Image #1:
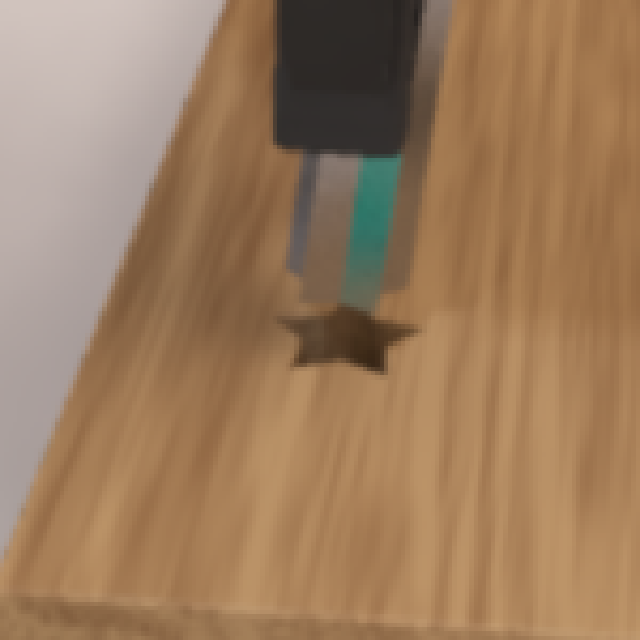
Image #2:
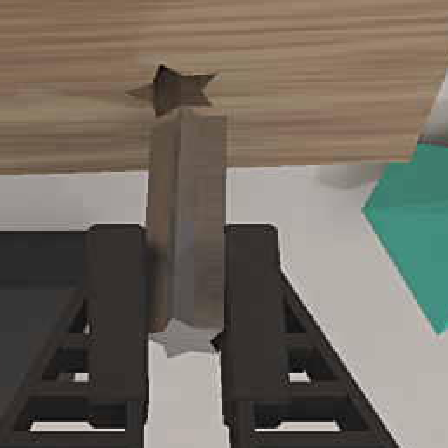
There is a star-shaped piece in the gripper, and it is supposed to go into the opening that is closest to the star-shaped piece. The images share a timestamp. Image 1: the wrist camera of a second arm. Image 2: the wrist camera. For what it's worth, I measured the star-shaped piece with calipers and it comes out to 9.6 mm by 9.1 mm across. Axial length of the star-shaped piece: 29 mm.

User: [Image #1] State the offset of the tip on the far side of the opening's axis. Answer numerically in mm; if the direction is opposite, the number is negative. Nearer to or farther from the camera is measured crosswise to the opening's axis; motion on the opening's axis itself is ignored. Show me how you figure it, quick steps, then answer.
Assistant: Image #1: tip at (344, 286), opening at (346, 335)
Image #2: tip at (192, 129), opening at (174, 92)
Let g be the gap along the axis, d the offset away from image #1's camera, and s the offset to the right in image #1
s ≈ -0.2 mm
In image #1 it looks 3.7 mm out along the axis: 0.84 g + 0.54 d = 3.7
In image #2 it looks 1.8 mm across the axis (right is positive): -1.0 d - 0.02 s = 1.8
Solving: g = 5.6 mm, d = -1.8 mm
Answer: -1.8
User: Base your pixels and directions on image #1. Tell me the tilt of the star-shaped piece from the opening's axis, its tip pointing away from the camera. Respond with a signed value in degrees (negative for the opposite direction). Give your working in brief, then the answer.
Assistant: Tip at (344, 286)
10 mm back along its center line: (362, 168)
If it were straight, that would be at (347, 172)
The difference has a component of 6.3 px away from the camera
At about 6.49 px/mm, that's 6.3 / 6.49 = 1.0 mm
Its rear end leans asin(1.0 / 10) = 6° that way, so its tip points towards the camera
Answer: -6
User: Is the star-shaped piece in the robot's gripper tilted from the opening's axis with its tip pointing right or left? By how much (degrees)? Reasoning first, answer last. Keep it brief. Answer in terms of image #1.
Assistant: Tip at (344, 286)
10 mm back along its center line: (362, 168)
If it were straight, that would be at (347, 172)
The difference has a component of 14.7 px right
At about 13.34 px/mm, that's 14.7 / 13.34 = 1.1 mm
Its rear end leans asin(1.1 / 10) = 6° that way, so its tip points left
Answer: left, 6°
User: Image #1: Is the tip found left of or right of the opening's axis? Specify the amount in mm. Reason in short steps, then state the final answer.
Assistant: Tip at (344, 286), opening at (346, 335)
Gap along the axis ≈ 5.6 mm
Pushed straight in, it lands at (342, 348)
Its miss has a component of 3.2 px left
Scale that way ≈ 12.88 px/mm
Offset = 3.2 / 12.88 = 0.2 mm
Answer: left, 0.2 mm
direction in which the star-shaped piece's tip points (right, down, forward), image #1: [-0.17, 0.93, 0.34]
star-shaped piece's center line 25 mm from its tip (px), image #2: (185, 305)
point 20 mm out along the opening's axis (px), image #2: (185, 233)
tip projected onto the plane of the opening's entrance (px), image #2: (188, 92)
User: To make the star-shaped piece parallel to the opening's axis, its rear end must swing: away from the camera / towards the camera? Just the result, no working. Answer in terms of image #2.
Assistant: away
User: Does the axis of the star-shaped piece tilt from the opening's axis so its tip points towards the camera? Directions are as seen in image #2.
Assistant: no
